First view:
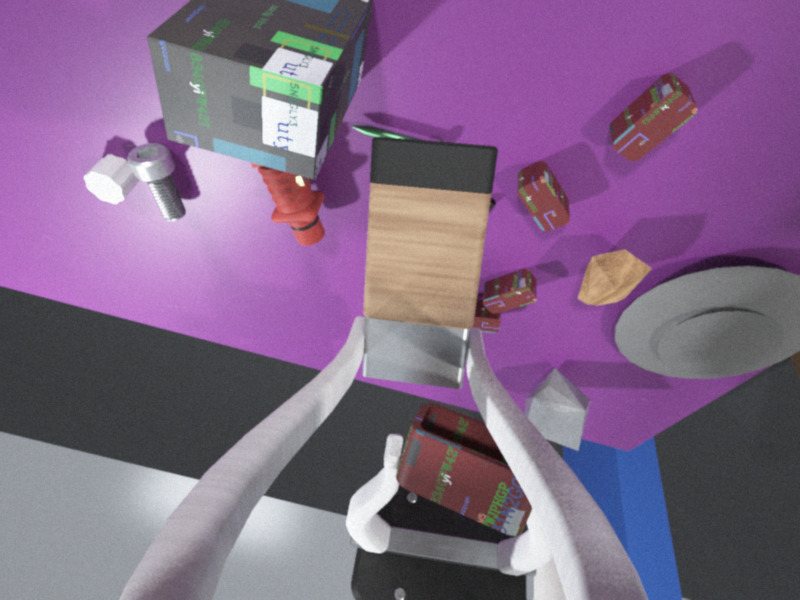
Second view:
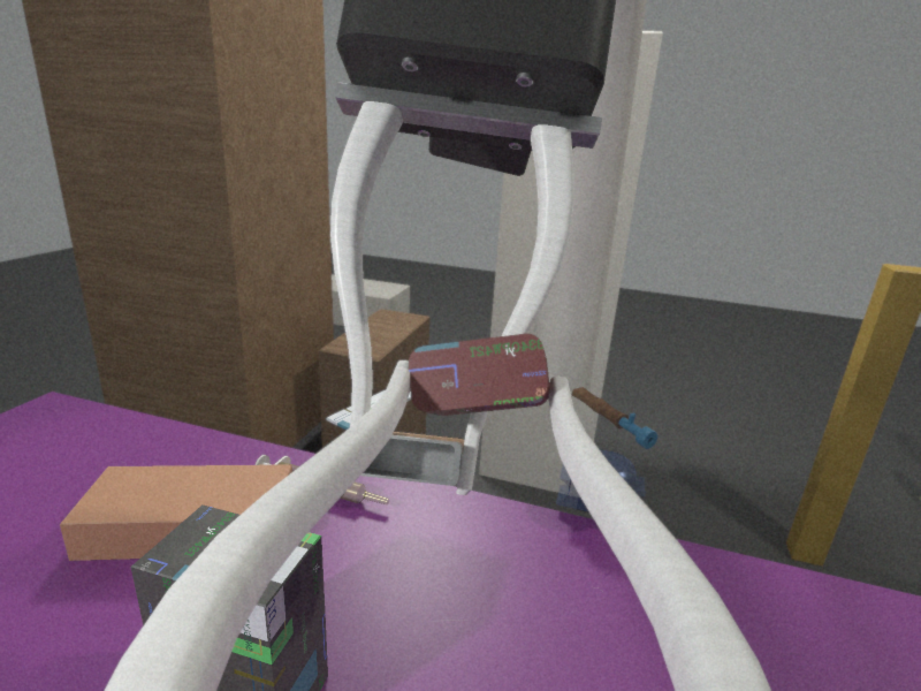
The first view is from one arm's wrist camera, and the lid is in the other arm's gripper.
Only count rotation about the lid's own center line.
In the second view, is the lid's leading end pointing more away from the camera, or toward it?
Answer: Away
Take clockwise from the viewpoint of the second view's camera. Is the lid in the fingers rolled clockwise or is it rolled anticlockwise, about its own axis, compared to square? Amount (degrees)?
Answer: Anticlockwise, 11°
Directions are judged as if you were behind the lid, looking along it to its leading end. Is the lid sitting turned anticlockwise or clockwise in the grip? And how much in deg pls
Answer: Anticlockwise, 11°
